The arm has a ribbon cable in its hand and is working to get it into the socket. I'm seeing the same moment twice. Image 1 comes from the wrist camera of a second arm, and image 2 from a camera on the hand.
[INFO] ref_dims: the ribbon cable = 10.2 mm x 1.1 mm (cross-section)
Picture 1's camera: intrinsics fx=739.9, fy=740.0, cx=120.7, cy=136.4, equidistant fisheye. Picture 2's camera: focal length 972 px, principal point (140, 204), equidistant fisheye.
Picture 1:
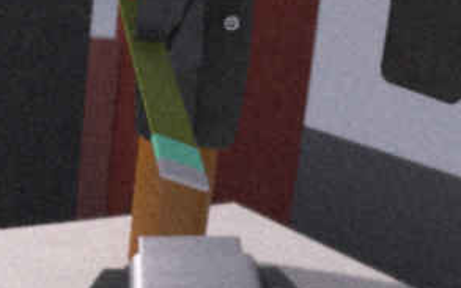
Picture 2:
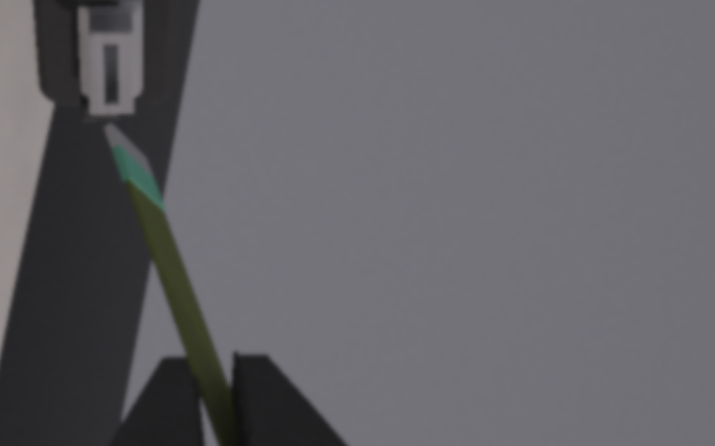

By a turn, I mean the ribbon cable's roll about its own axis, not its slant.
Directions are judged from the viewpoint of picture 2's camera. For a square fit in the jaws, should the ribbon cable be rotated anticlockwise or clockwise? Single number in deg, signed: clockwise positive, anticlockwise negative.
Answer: 30

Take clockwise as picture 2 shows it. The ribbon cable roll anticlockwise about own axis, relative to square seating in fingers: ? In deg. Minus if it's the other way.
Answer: 30

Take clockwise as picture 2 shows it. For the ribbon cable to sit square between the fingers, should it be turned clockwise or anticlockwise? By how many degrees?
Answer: Clockwise, 30 deg

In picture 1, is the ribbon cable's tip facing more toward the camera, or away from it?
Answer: Toward

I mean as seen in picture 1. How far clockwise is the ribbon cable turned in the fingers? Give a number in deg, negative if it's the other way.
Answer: 30
